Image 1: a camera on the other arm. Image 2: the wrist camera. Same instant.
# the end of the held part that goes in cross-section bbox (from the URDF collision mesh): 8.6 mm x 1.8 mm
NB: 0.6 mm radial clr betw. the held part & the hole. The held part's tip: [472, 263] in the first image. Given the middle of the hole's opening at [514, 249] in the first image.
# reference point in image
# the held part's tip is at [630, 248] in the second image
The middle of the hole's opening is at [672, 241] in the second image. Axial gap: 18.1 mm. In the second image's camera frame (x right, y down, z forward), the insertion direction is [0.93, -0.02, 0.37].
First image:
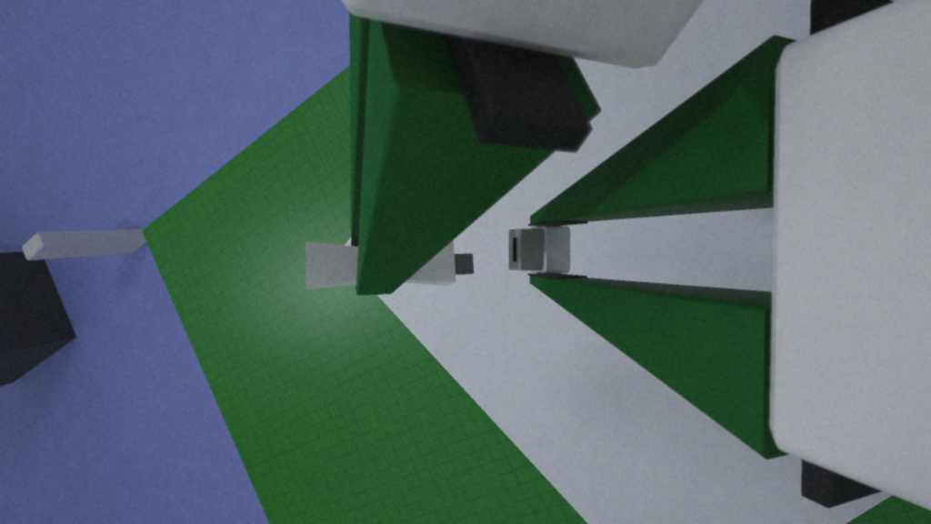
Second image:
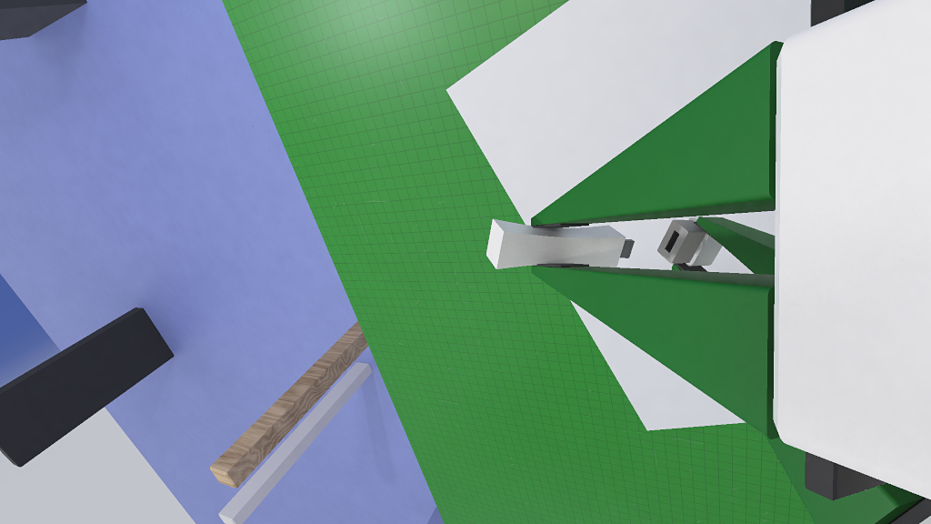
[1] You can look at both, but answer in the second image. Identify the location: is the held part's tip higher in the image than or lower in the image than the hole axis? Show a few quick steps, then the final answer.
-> Tip at [630, 248], hole at [672, 241]
Gap along the axis ≈ 18.1 mm
Pushed straight in, it lands at [661, 248]
Its miss has a component of 6.5 px down in the image
Scale that way ≈ 2.16 px/mm
Offset = 6.5 / 2.16 = 3.0 mm
So: Lower
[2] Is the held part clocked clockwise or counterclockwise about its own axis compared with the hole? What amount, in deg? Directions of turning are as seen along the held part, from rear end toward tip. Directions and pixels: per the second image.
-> Counterclockwise, 10°
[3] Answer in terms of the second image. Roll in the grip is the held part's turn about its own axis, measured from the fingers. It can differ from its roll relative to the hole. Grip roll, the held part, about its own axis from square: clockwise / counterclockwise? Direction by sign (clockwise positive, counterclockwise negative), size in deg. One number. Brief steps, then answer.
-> Across its tip, its midline runs from [628, 257] to [633, 240]
Square in the fingers, that would run from [630, 257] to [631, 239]
So it's rolled about 24° clockwise
So: 24
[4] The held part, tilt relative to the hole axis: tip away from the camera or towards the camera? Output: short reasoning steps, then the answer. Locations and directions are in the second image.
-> If it were straight, the held part would be seen about 49° from end-on
It's seen about 53° from end-on
Its rear end leans 53 - 49 = 4° away from the camera, so its tip points towards the camera
So: Towards
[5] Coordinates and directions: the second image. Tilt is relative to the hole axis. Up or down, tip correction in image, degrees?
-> Up 3°
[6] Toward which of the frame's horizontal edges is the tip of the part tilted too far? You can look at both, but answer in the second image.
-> Toward the bottom edge
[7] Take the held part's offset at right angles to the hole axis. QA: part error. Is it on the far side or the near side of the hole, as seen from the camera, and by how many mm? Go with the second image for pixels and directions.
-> Far side, 6.2 mm
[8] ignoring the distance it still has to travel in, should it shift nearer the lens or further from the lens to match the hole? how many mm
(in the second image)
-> nearer the lens, 6.2 mm
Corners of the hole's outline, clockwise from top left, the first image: [513, 238], [516, 238], [516, 261], [513, 261]
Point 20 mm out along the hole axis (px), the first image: [471, 249]
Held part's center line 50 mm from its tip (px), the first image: [350, 265]
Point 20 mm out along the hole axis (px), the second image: [637, 242]
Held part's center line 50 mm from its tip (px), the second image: [530, 245]
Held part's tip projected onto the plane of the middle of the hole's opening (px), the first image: [510, 263]
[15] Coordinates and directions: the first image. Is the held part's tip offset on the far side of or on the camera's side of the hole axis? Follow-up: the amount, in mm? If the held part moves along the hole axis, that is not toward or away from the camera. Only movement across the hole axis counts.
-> Far side, 3.5 mm
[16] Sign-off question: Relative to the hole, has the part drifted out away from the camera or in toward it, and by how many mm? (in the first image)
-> Out away from the camera, 3.5 mm
